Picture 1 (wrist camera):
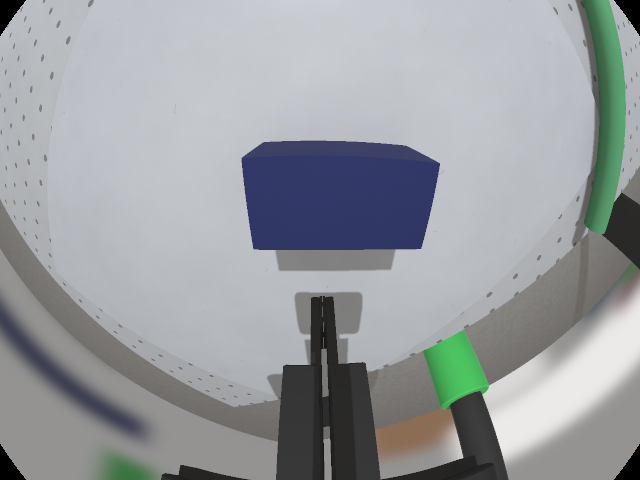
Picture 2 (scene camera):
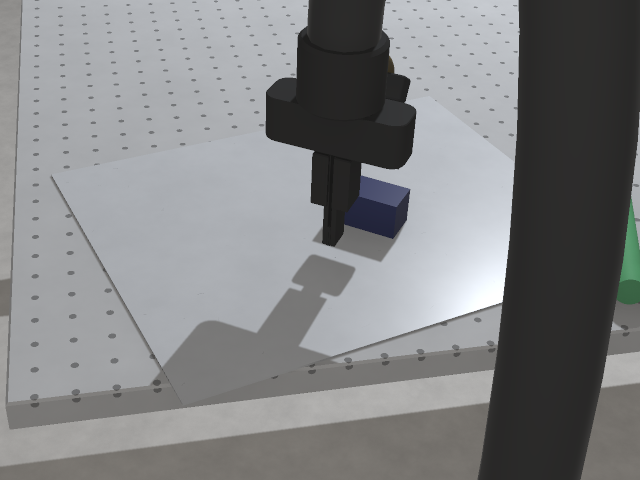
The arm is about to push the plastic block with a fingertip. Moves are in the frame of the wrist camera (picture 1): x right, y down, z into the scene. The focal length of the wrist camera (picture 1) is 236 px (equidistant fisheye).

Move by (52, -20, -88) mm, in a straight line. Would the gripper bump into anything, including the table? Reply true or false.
false
